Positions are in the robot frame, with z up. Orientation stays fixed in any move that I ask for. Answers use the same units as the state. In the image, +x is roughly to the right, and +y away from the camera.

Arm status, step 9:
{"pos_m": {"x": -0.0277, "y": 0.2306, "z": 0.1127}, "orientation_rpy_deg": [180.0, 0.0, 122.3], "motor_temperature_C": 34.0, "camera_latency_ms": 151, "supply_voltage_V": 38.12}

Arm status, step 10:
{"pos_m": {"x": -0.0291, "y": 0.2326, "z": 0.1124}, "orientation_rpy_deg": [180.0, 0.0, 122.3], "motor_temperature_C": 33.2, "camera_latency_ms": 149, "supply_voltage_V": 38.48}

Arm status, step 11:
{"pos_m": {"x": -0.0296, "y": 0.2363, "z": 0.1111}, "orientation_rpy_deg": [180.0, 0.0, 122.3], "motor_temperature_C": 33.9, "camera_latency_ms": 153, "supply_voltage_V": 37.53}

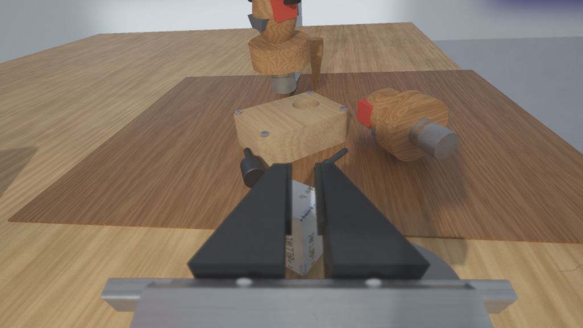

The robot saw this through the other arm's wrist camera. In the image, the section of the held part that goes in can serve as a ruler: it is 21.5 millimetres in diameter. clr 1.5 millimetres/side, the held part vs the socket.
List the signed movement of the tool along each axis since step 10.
{"x": -0.0005, "y": 0.0037, "z": -0.0013}

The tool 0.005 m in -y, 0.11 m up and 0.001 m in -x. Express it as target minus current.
{"x": -0.0010, "y": -0.0050, "z": 0.1100}
